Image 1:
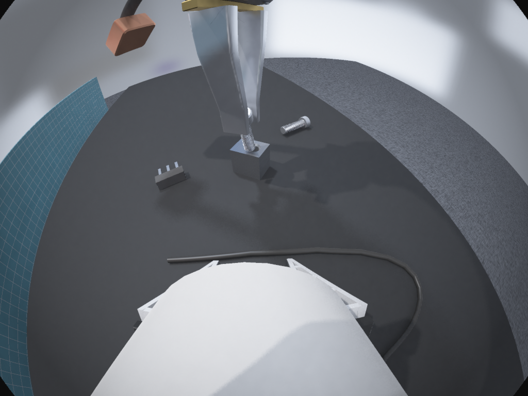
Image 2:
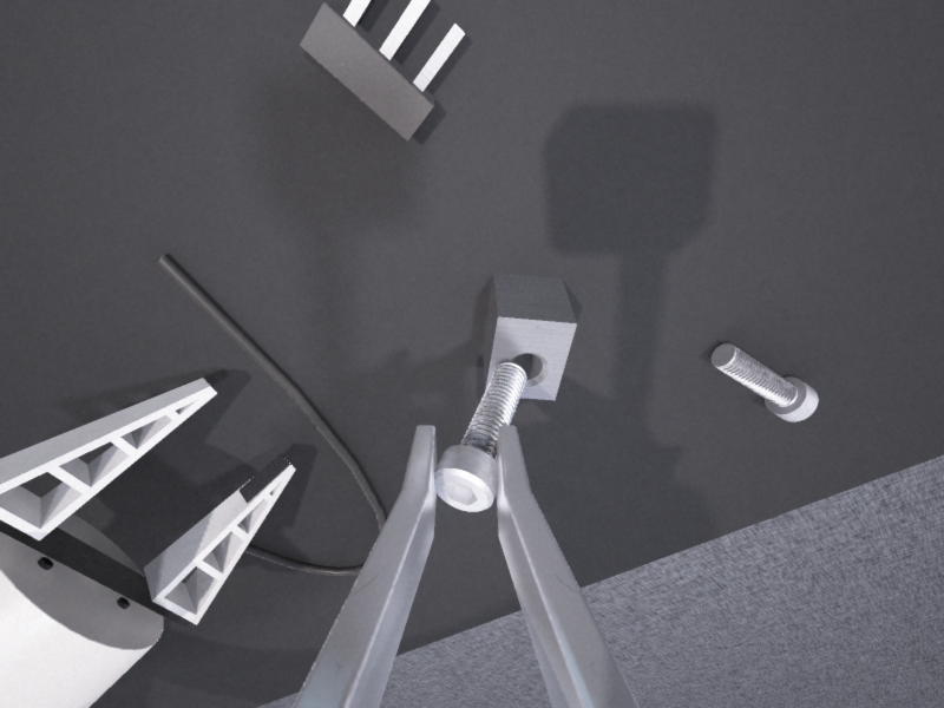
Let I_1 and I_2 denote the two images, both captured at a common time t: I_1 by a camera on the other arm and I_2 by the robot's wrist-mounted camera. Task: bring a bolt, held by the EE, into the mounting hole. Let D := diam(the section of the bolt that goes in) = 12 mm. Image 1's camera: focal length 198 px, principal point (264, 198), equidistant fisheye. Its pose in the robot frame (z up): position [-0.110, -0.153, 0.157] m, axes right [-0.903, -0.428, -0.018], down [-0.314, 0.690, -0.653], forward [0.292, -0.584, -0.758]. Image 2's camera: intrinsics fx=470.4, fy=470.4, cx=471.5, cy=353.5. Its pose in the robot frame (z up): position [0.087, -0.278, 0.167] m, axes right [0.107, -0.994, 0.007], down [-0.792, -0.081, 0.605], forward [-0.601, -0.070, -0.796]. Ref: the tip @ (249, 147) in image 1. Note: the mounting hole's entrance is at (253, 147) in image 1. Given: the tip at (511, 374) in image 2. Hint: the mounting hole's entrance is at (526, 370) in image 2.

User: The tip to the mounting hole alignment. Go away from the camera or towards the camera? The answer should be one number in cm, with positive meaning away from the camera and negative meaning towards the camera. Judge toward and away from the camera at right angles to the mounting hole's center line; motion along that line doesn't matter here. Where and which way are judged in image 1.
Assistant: +0.48

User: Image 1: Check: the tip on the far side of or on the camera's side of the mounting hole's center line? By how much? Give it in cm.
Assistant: camera's side, 0.48 cm
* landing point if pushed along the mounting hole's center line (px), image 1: (250, 150)
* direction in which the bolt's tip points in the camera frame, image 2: [0.33, -0.61, 0.72]

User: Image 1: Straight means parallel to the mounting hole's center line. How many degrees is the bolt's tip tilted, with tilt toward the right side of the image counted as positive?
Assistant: 6°

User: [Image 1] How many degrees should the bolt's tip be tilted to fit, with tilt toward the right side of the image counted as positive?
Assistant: -6°
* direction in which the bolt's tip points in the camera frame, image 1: [0.09, 0.36, 0.93]

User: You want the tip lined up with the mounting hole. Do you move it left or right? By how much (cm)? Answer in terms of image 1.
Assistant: right, 0.37 cm
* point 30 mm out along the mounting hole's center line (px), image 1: (251, 123)
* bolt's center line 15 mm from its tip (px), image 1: (247, 138)
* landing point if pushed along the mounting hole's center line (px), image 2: (510, 367)

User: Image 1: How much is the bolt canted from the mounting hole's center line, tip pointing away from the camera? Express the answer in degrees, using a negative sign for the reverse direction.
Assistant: +19
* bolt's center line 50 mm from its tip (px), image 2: (463, 486)
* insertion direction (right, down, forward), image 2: [-0.01, -0.60, 0.80]
